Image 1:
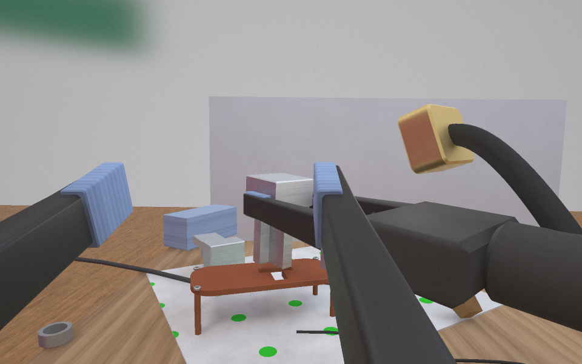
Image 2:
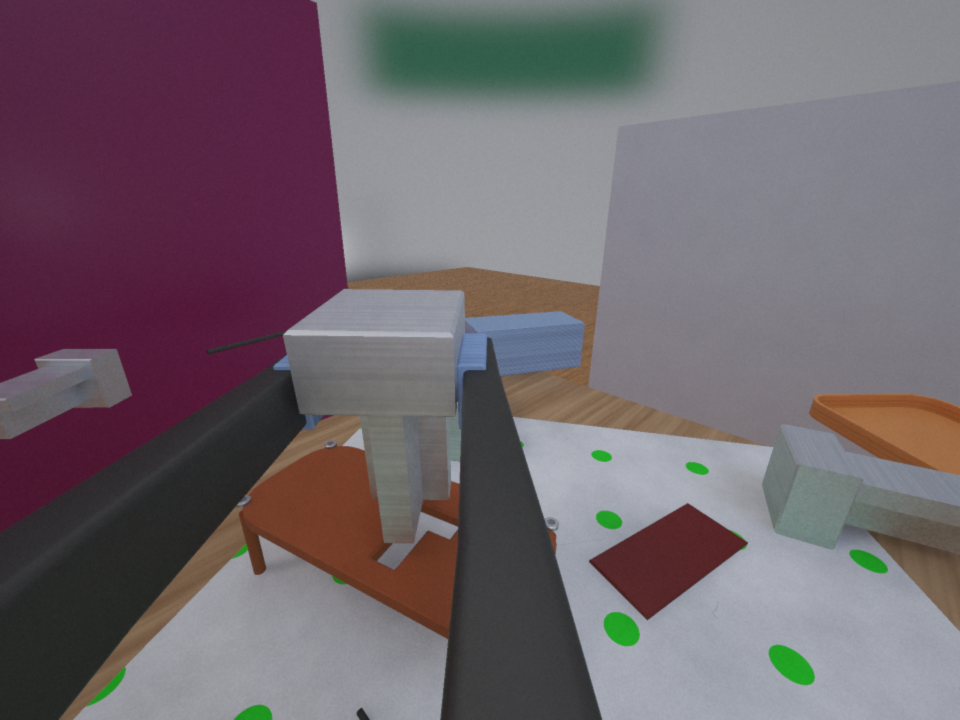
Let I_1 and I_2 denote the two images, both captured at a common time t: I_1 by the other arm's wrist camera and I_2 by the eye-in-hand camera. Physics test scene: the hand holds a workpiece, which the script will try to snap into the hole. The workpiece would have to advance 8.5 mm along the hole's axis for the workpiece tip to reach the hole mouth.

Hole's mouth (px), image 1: (277, 272)
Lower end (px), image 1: (276, 263)
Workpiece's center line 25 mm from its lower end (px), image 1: (277, 236)
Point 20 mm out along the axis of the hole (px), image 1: (277, 251)
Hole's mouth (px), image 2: (408, 532)
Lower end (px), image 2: (407, 511)
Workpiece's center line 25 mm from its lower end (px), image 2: (402, 457)
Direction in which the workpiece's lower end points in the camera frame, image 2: [-0.01, 0.91, 0.41]
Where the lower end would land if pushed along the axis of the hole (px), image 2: (408, 529)
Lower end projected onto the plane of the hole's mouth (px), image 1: (276, 272)

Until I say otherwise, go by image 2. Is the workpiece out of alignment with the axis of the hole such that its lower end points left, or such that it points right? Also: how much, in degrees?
1.1° right

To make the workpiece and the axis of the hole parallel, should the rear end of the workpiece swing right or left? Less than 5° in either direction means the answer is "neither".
neither

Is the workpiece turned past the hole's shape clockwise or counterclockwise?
counterclockwise

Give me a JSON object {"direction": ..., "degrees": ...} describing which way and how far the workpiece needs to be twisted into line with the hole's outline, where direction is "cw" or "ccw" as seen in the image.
{"direction": "cw", "degrees": 25.7}

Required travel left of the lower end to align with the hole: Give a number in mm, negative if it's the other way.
0.1

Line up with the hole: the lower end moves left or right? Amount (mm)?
0.1 mm left

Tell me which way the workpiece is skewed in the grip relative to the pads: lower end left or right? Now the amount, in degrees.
1.0° left

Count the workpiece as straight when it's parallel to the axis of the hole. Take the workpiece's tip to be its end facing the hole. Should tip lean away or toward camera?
toward

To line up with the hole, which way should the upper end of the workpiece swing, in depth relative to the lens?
Away from the lens

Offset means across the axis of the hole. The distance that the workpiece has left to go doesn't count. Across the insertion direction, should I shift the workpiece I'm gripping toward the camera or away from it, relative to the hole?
I should shift it toward the camera.

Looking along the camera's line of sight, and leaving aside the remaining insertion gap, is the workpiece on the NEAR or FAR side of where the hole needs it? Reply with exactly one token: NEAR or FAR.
FAR

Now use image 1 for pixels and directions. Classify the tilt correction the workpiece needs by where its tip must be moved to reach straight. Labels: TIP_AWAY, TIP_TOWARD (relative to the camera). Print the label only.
TIP_TOWARD

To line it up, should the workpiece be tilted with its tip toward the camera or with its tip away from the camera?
Tilt it 2.9° with its tip toward the camera.
